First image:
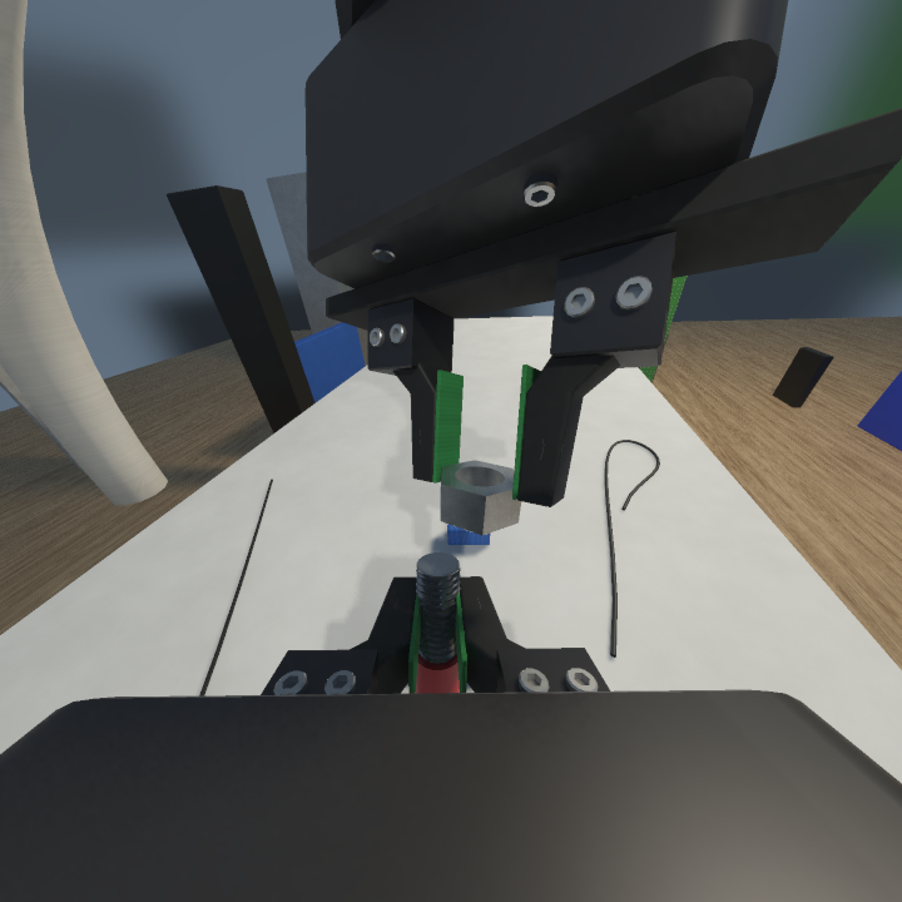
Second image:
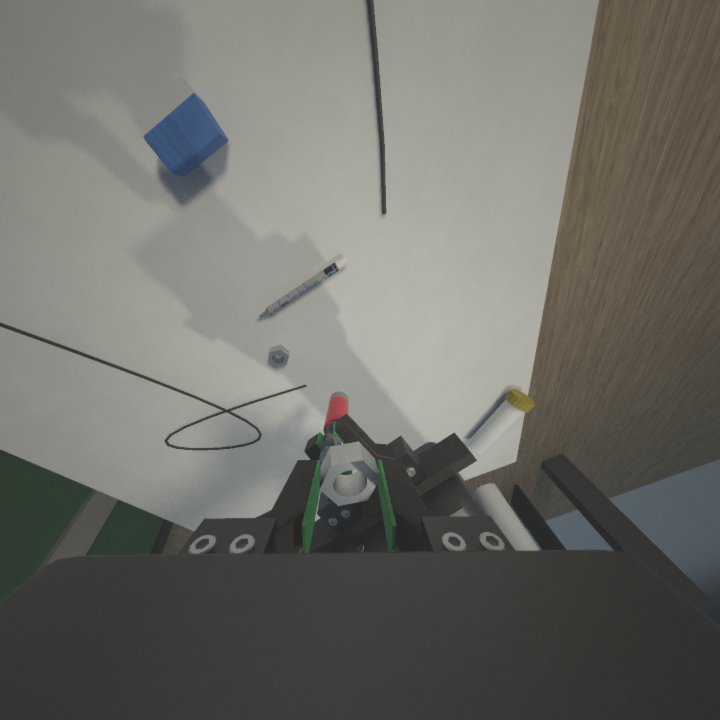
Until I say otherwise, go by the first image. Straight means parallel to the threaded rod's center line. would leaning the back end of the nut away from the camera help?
yes

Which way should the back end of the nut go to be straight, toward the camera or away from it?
Away from the camera, by 9°.

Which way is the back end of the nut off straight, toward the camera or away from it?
Toward the camera, by 9°.

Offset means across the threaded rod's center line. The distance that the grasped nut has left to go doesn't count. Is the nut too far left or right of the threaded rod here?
right

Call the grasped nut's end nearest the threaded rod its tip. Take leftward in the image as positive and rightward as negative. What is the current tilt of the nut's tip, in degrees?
2°

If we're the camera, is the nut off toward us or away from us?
away from us

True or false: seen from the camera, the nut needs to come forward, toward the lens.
True

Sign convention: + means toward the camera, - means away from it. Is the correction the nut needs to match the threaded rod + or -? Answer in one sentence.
The correction is +.
